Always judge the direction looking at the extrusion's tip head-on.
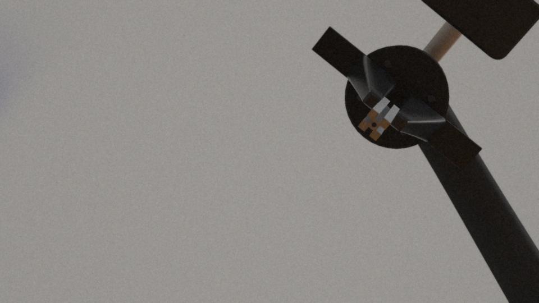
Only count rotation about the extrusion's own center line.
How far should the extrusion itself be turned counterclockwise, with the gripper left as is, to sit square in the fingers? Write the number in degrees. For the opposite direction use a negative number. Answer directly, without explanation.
0
